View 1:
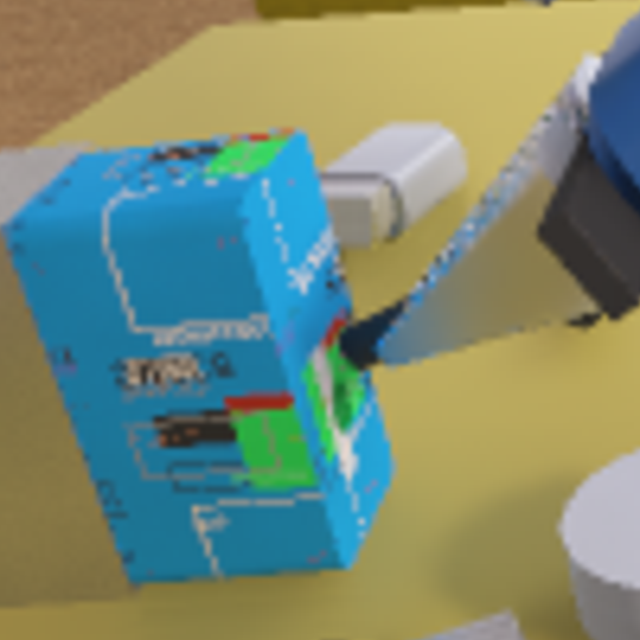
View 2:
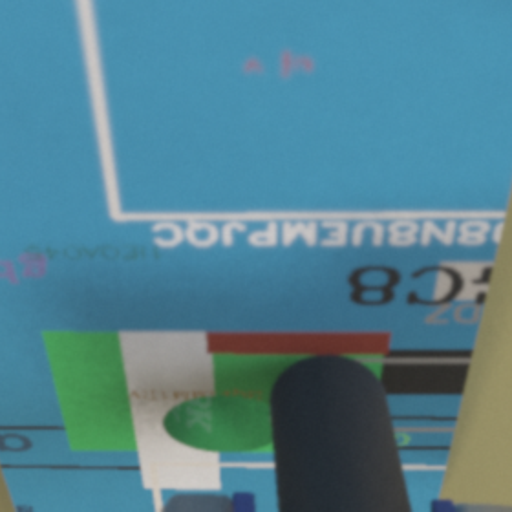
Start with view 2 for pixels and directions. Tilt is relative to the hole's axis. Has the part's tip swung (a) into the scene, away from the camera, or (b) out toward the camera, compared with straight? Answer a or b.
a
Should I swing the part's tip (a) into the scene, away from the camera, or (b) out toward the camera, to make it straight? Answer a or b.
b
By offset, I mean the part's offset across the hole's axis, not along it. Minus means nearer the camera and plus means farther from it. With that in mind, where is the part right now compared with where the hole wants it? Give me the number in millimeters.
-7.0 mm
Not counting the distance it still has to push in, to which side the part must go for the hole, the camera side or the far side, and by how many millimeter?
To the far side, 7.0 mm.
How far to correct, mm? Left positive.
7.9 mm
